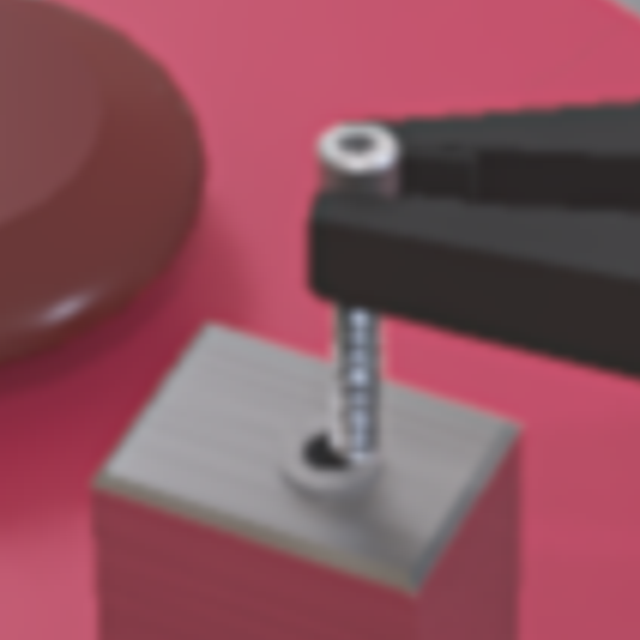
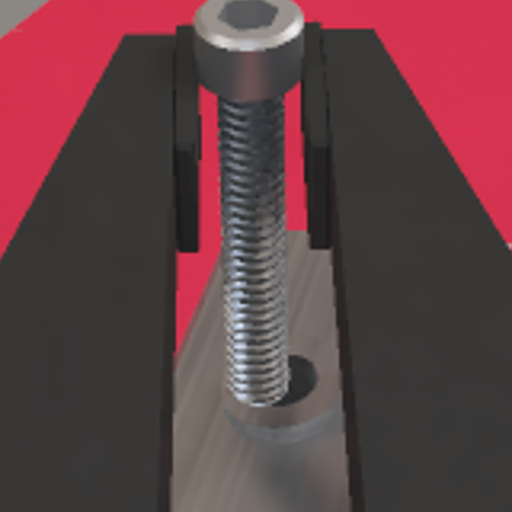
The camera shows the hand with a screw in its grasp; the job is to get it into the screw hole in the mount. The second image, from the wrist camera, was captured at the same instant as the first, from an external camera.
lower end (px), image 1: (357, 447)
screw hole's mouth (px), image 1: (329, 452)
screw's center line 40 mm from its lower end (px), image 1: (357, 154)
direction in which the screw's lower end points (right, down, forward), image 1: [0.02, 0.91, 0.42]
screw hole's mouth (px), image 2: (283, 380)
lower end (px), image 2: (257, 385)
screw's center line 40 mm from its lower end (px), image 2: (248, 27)
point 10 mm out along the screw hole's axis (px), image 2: (265, 302)
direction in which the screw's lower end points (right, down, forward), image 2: [0.03, 0.88, 0.48]
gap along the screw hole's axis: 3.2 mm
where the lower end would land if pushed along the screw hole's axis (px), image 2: (263, 410)
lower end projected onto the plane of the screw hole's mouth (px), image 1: (357, 466)

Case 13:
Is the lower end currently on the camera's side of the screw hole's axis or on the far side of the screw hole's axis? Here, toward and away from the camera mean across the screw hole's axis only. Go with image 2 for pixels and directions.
camera's side

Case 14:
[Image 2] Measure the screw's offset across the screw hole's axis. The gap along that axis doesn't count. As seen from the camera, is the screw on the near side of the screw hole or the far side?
near

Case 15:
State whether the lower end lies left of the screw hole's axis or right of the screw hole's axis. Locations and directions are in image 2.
left

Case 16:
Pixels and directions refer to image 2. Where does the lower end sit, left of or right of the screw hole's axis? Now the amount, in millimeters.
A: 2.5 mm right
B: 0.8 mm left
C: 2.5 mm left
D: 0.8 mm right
C
